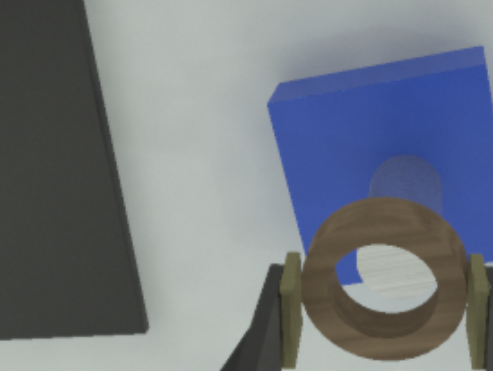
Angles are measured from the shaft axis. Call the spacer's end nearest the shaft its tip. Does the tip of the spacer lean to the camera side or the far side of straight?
It leans to the camera side, by 6°.
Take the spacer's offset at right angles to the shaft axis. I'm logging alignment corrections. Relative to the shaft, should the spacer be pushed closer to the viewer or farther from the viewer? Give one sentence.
It should be pushed farther from the viewer.
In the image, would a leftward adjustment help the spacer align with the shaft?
No
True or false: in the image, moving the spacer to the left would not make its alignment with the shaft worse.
False
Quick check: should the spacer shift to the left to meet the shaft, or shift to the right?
It should shift to the right.
